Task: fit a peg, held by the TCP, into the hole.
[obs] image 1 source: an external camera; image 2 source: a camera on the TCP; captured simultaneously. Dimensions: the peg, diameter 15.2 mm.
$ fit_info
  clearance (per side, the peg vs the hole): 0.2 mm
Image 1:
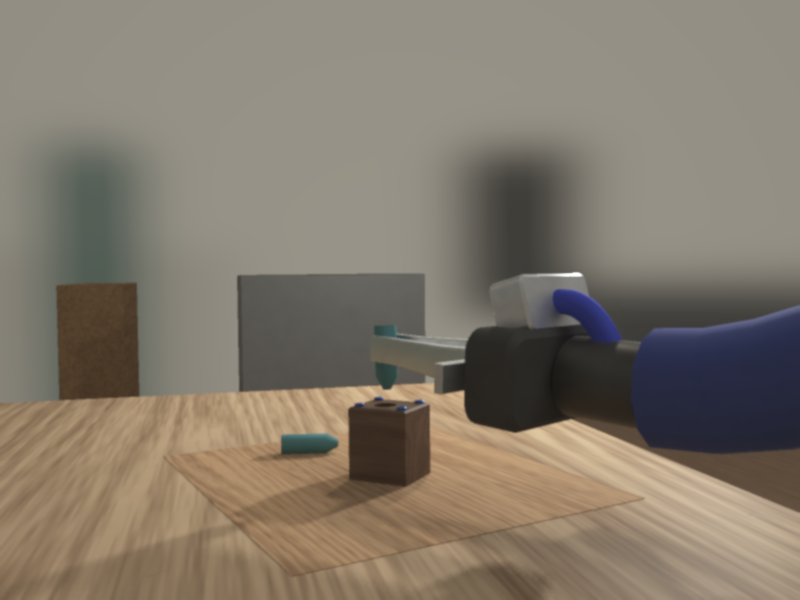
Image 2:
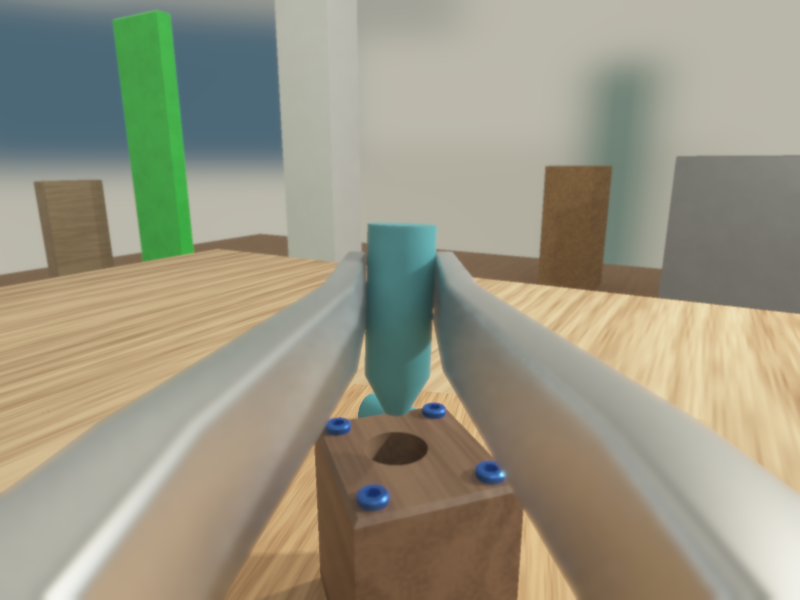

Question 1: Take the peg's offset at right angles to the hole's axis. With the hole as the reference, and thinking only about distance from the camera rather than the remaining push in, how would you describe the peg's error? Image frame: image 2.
Closer to the camera than the target

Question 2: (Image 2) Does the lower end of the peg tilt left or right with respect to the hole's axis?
Left

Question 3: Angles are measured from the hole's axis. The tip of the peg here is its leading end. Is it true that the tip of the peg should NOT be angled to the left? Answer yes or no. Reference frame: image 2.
yes

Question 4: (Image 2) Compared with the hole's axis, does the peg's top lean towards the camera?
No

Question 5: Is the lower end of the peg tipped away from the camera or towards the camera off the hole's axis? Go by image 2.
Towards
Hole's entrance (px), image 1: [385, 405]
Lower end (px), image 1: [387, 389]
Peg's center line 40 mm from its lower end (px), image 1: [385, 330]
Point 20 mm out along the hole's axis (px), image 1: [384, 375]
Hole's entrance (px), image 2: [396, 447]
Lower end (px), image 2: [396, 411]
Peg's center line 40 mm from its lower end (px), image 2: [401, 240]
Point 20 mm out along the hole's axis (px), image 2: [395, 371]
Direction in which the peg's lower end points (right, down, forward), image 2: [-0.03, 0.98, 0.18]
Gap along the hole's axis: 10.8 mm
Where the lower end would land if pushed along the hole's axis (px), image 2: [396, 452]
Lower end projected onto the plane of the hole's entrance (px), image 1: [387, 405]
